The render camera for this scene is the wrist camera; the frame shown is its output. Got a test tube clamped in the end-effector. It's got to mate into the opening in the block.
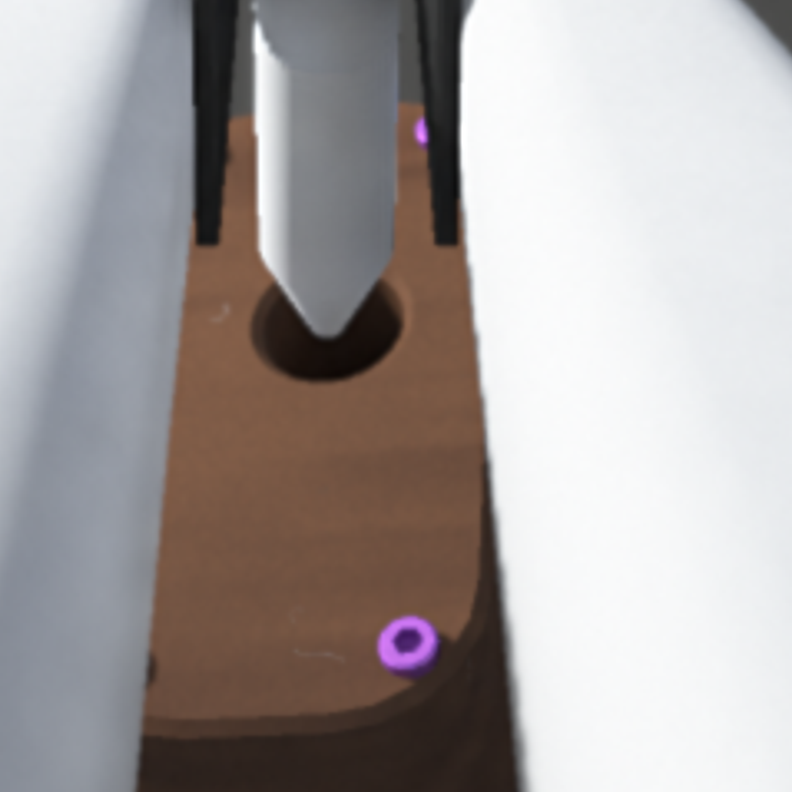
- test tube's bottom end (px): [327, 323]
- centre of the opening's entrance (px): [331, 318]
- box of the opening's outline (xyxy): [259, 262, 402, 376]
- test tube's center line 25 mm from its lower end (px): [327, 68]
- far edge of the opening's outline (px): [316, 266]
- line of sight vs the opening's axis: 43°
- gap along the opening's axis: 17.4 mm
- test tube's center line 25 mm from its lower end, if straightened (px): [256, 71]
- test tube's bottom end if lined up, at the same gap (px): [288, 166]
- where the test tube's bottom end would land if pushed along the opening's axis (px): [370, 478]
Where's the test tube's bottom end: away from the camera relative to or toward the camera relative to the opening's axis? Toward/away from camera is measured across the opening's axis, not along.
toward
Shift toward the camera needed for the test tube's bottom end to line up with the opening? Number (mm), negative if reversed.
-16.4
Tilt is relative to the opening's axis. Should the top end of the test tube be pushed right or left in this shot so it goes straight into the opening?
Left.
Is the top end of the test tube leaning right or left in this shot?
Right.
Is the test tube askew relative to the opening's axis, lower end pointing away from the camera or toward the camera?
away
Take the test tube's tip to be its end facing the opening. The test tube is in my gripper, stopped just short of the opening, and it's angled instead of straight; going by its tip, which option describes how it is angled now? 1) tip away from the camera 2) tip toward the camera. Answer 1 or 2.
1
